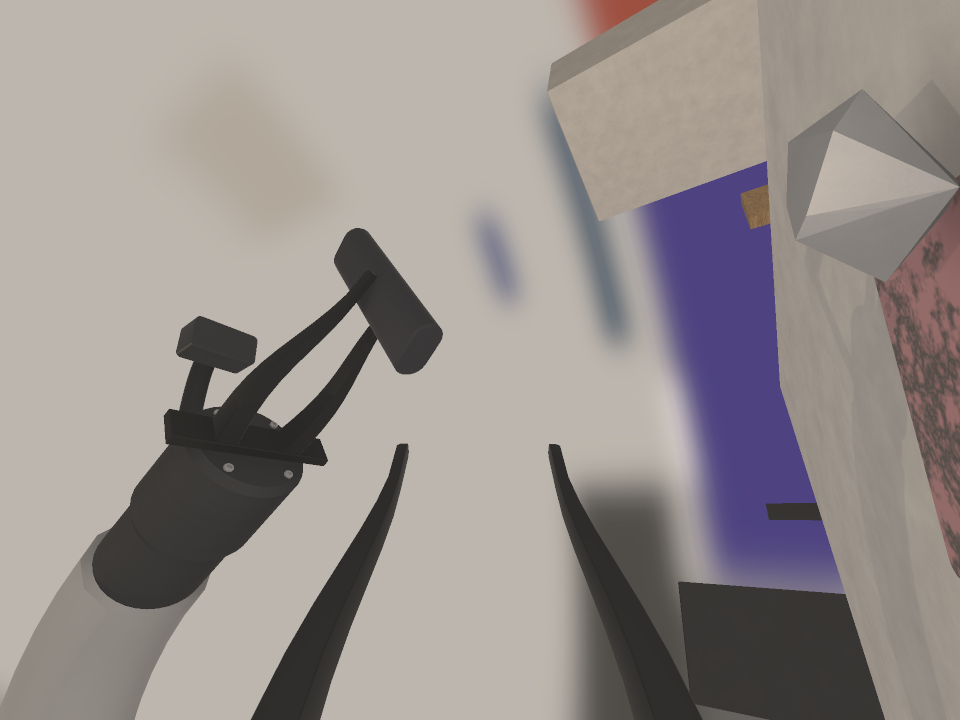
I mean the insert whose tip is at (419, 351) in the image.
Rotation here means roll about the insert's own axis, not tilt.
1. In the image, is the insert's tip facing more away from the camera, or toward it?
toward
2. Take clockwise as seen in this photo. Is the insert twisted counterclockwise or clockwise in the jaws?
counterclockwise
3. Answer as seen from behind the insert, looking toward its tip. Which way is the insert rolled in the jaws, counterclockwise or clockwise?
clockwise
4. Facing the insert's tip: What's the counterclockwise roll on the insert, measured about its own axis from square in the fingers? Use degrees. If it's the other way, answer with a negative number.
13
